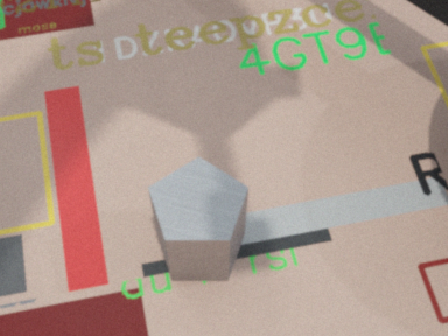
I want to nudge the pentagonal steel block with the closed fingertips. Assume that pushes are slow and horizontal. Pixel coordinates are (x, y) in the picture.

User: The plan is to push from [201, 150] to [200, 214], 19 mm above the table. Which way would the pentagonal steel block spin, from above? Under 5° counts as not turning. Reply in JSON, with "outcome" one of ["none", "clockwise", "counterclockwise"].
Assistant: {"outcome": "none"}
